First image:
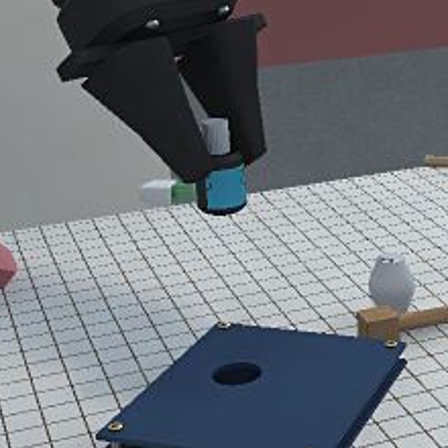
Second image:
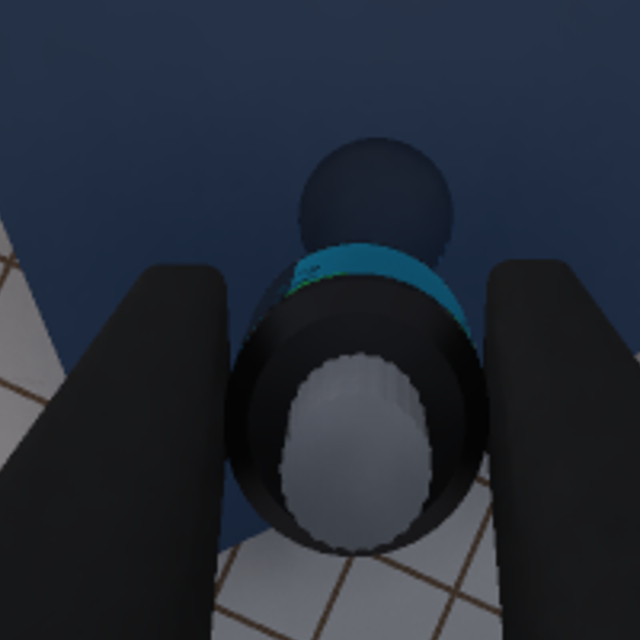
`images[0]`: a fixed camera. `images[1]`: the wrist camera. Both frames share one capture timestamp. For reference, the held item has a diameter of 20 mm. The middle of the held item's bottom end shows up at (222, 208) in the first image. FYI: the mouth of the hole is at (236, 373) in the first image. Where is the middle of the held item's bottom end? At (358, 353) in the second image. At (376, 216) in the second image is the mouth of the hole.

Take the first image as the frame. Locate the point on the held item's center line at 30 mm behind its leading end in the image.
(216, 137)
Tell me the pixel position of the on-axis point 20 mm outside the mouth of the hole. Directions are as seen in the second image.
(377, 240)
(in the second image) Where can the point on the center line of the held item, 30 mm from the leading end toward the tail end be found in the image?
(356, 445)
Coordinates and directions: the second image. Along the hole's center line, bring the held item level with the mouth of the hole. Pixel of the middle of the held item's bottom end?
(360, 227)
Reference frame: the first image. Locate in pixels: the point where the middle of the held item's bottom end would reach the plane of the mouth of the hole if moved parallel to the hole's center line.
(238, 370)
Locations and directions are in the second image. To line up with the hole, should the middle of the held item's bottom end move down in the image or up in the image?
up
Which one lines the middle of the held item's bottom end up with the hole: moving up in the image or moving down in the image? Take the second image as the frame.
up
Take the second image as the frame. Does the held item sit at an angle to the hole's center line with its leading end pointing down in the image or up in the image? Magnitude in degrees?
down, 1°
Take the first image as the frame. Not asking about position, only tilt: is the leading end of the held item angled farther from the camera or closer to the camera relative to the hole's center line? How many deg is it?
farther, 1°
